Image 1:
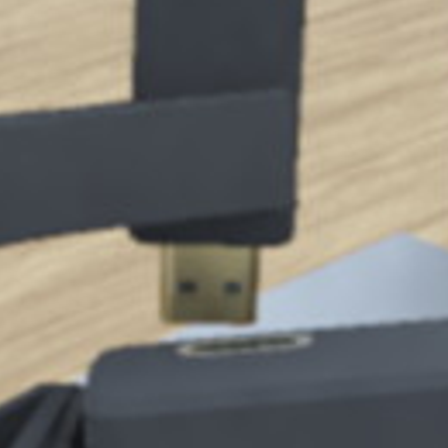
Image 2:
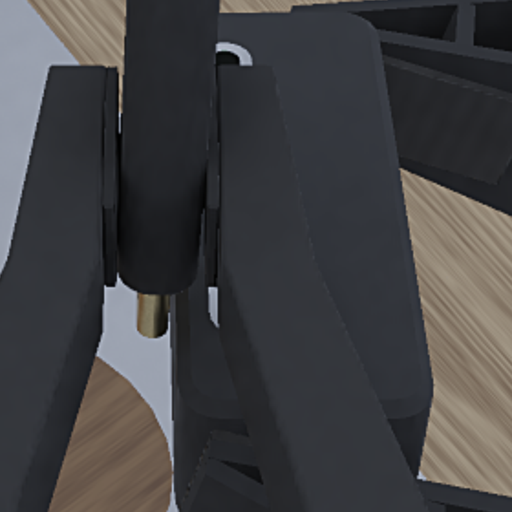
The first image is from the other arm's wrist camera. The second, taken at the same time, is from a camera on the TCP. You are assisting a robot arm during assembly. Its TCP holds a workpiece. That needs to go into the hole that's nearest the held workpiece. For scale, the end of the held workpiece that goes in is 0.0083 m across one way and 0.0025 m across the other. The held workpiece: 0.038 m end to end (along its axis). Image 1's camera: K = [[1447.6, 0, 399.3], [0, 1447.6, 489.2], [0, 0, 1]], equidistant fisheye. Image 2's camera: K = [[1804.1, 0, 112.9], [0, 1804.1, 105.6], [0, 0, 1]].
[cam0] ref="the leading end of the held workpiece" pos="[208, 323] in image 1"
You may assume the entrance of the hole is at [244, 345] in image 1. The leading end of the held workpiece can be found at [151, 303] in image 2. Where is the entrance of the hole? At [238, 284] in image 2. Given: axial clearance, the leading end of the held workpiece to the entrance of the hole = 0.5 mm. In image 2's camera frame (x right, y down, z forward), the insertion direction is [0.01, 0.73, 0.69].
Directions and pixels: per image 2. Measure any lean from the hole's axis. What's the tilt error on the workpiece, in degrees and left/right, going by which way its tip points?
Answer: 2° left

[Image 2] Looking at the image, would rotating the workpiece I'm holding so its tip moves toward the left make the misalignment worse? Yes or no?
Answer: Yes

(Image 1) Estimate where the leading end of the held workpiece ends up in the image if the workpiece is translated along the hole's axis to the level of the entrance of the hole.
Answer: [208, 329]

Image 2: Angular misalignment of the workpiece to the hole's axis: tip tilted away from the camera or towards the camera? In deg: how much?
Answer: 6° towards

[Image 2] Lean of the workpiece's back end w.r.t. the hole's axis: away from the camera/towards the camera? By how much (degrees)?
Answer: 6° away

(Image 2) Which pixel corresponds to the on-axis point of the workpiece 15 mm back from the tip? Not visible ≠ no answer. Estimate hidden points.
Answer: [161, 157]

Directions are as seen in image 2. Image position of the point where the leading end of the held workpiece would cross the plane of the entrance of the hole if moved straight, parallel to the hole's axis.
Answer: [151, 307]

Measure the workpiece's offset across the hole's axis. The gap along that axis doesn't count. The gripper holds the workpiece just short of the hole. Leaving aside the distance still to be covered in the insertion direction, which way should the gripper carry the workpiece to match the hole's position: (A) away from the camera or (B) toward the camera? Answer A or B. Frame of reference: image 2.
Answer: A

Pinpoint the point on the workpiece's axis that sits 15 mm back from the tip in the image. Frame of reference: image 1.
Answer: [214, 144]

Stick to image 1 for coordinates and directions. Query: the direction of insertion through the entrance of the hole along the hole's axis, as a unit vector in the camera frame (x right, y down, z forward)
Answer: [0.04, 0.95, 0.32]

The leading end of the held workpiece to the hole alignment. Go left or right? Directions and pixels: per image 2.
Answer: Right

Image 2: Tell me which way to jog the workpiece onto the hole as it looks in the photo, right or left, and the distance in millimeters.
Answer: Right, 7 millimeters

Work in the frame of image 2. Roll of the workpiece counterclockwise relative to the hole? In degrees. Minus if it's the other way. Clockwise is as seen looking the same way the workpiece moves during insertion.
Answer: 0

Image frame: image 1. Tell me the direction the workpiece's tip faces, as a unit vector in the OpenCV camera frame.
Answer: [-0.06, 0.94, 0.34]

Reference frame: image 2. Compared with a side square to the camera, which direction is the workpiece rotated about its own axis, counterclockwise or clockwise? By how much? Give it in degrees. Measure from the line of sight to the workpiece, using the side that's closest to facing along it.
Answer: 3° counterclockwise

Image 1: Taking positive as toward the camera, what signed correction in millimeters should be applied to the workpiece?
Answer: +7 mm

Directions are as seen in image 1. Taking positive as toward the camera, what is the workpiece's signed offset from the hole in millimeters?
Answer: -7 mm

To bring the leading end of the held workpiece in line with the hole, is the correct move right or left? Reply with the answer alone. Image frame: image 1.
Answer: Right
